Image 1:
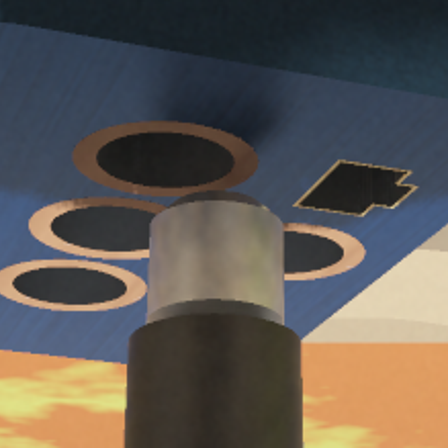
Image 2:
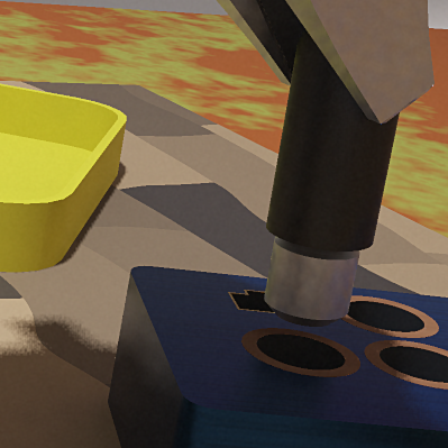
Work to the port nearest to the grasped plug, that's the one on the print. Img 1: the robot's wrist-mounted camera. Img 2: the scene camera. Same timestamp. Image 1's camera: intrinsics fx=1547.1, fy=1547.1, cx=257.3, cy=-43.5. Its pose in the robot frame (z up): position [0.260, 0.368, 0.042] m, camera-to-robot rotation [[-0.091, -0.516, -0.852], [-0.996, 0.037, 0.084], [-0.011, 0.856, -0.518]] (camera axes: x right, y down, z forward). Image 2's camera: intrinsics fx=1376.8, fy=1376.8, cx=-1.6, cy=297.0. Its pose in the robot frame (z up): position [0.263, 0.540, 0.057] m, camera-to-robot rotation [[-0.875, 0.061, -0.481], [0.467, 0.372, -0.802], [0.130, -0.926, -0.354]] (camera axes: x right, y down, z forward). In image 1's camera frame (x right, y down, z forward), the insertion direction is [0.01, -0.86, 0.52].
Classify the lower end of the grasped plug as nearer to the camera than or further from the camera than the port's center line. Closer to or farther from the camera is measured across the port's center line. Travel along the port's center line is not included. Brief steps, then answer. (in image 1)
Image 1: tip at (217, 209), port at (165, 160)
Image 2: tip at (303, 315), port at (300, 351)
Let g be the gap along the axis, d the offset away from image 1's camera, and s the offset to the right in image 1
s ≈ 5.4 mm
In image 1 it looks 4.7 mm out along the axis: 0.92 g + 0.4 d - 0.01 s = 4.7
In image 2 it looks -0.8 mm across the axis (right is positive): 0.81 d - 0.59 s = -0.8
Solving: g = 3.9 mm, d = 2.9 mm
Final answer: further
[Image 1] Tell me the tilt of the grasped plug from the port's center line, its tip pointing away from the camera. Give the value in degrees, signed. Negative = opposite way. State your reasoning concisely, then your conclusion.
If it were straight, the grasped plug would be seen about 68° from end-on
It's seen about 66° from end-on
Its rear end leans 68 - 66 = 2° nearer to the camera, so its tip points further from the camera
Final answer: 2
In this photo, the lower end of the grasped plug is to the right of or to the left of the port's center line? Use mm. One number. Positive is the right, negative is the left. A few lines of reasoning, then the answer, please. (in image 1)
Tip at (217, 209), port at (165, 160)
Gap along the axis ≈ 3.9 mm
Pushed straight in, it lands at (218, 173)
Its miss has a component of 52.9 px to the right
Scale that way ≈ 9.82 px/mm
Offset = 52.9 / 9.82 = 5.4 mm
Final answer: 5.4
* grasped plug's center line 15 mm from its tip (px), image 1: (214, 354)
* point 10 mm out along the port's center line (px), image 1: (161, 255)
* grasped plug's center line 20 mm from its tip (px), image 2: (326, 197)
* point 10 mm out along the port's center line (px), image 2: (313, 293)
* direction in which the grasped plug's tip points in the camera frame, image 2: [-0.09, 0.93, 0.36]
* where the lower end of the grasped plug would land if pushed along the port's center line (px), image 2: (298, 337)
